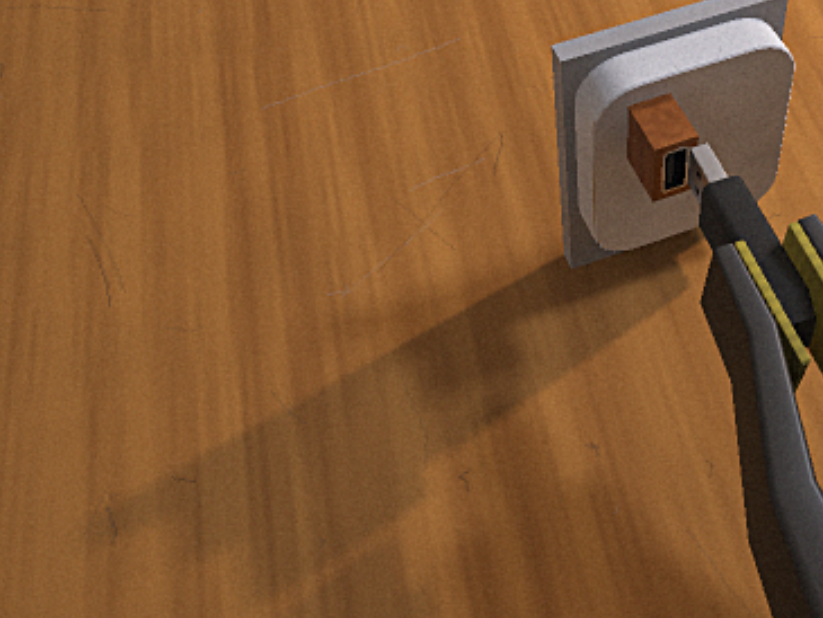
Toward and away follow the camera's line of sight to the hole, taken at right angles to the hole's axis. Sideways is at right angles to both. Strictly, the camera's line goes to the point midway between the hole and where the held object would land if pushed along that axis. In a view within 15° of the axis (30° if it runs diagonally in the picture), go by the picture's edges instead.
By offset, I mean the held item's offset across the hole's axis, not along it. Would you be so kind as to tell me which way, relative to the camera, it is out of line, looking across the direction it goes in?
Toward the camera
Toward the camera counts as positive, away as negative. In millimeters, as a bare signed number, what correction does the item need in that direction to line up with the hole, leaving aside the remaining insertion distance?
-1.7
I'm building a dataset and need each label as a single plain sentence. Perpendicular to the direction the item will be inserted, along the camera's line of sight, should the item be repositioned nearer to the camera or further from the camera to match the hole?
It should be repositioned further from the camera.
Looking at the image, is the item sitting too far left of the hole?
No
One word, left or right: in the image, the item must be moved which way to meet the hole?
left
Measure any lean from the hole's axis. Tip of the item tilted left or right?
Right
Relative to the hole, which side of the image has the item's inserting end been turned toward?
Right
